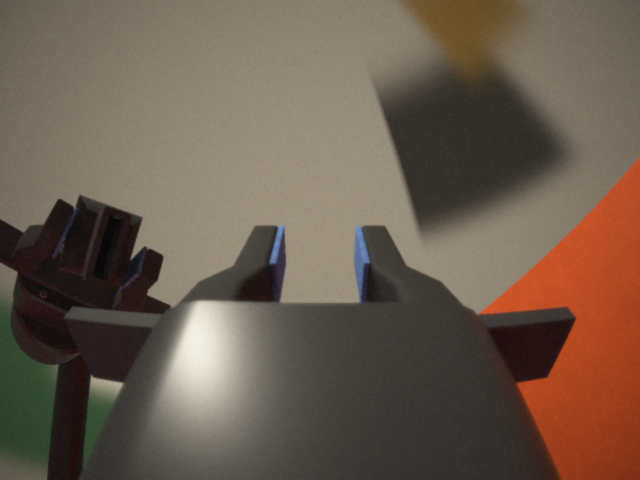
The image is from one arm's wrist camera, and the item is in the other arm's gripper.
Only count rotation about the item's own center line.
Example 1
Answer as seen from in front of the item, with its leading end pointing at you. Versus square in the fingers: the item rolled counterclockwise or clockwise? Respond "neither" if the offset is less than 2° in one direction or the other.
counterclockwise
